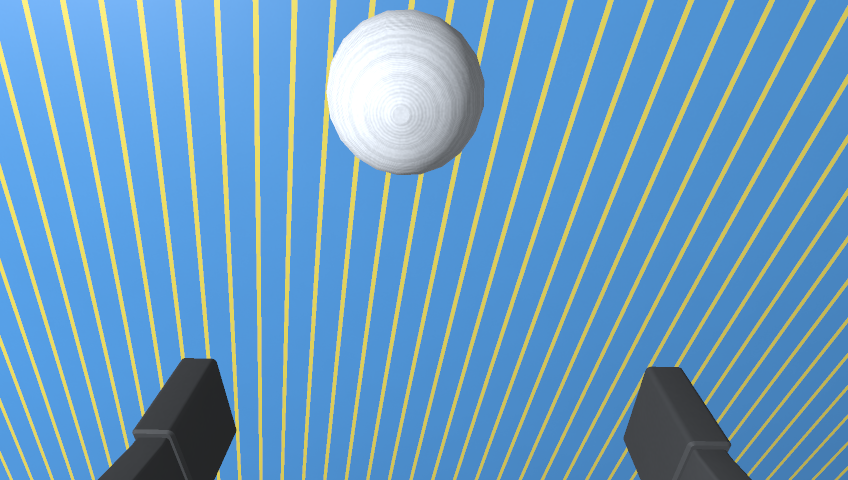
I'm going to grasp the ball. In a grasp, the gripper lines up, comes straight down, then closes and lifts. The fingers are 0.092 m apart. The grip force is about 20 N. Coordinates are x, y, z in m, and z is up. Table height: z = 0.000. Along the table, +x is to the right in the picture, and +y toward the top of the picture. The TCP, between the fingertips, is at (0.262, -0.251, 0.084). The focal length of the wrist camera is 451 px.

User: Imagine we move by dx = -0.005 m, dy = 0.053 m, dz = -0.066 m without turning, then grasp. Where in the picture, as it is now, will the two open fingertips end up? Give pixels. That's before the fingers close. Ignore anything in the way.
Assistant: (263, 100) and (569, 103)

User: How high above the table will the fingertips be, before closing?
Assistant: 0.018 m

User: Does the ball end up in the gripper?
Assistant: Yes.

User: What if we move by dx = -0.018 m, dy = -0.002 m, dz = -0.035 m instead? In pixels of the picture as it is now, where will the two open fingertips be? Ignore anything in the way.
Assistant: (218, 308) and (525, 313)

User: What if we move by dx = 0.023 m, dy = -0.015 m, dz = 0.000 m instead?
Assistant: (335, 441) and (716, 449)

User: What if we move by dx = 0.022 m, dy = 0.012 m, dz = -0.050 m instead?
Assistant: (352, 244) and (650, 248)

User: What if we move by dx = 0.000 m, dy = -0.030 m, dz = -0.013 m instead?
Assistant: (268, 434) and (591, 441)

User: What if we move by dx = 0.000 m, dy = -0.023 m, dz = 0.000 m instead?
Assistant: (246, 459) and (612, 467)

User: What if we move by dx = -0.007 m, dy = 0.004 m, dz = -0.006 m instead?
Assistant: (203, 362) and (594, 369)
